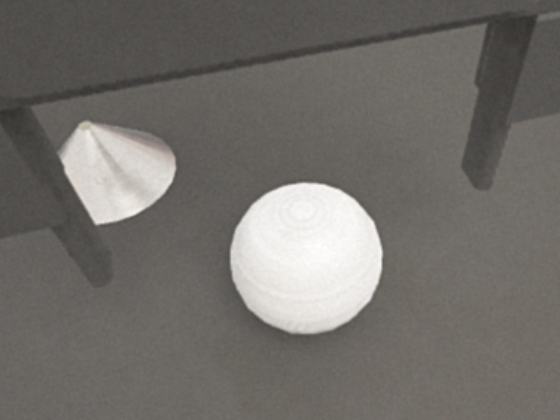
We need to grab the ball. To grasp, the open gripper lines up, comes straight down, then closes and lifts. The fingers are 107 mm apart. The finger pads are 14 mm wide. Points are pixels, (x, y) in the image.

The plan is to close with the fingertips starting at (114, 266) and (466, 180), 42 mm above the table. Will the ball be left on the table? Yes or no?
Yes
